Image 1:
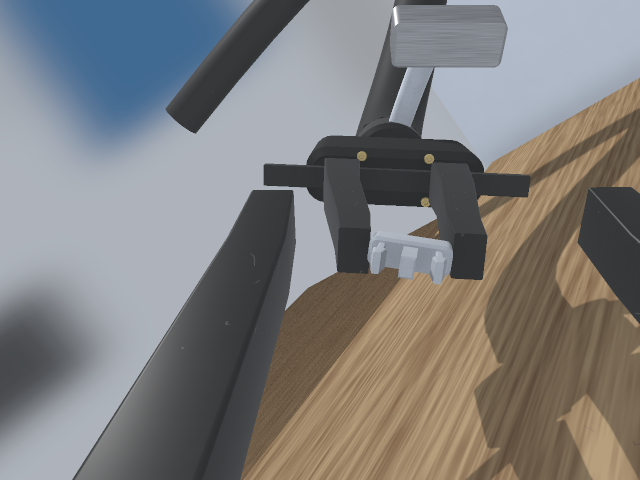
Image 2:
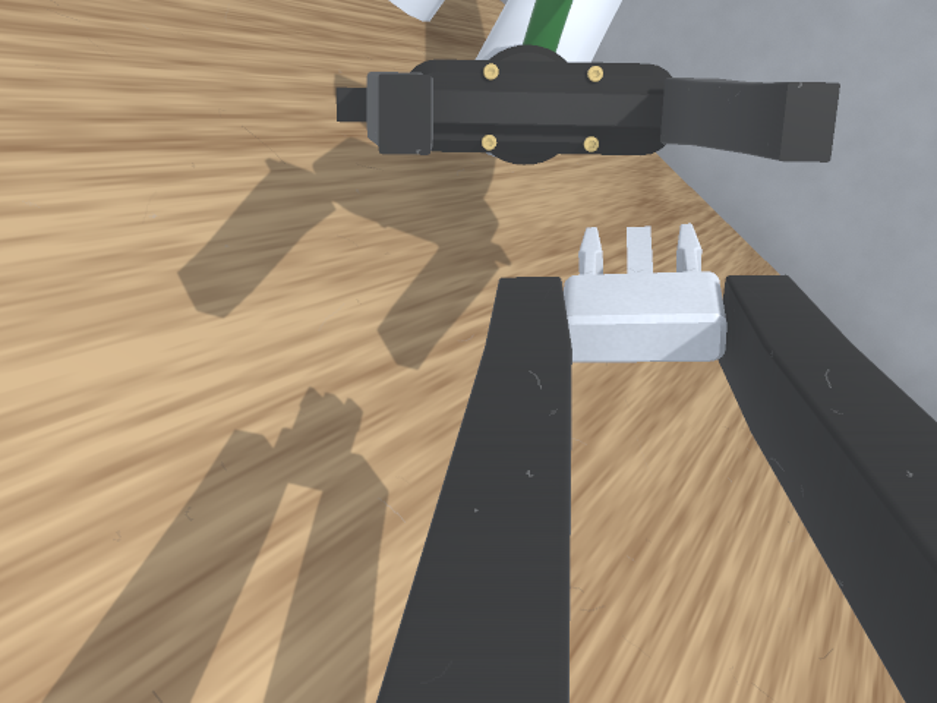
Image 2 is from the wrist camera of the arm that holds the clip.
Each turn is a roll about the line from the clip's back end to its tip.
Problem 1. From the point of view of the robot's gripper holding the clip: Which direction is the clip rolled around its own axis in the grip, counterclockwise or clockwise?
counterclockwise
